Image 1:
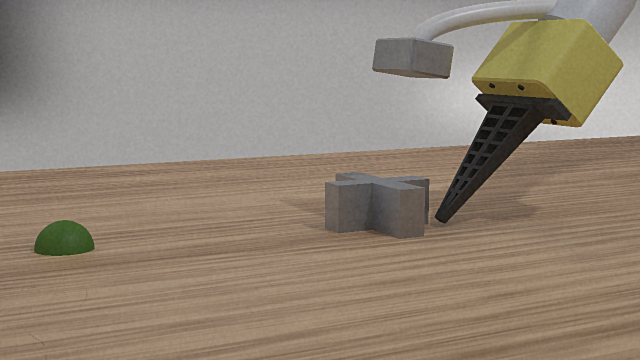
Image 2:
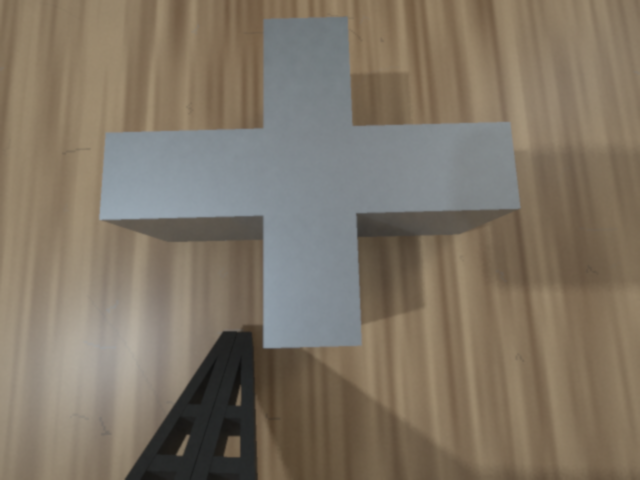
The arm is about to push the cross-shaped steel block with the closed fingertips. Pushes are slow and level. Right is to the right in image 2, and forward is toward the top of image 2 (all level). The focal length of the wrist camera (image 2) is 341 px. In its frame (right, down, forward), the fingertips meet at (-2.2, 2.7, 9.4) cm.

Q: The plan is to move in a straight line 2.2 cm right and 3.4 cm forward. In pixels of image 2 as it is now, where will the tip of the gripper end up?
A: (318, 217)

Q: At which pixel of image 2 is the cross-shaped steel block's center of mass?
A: (311, 191)

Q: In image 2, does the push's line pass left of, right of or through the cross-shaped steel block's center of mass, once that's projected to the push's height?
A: Right of it

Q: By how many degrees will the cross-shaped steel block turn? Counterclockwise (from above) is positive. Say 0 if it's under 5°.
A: 21
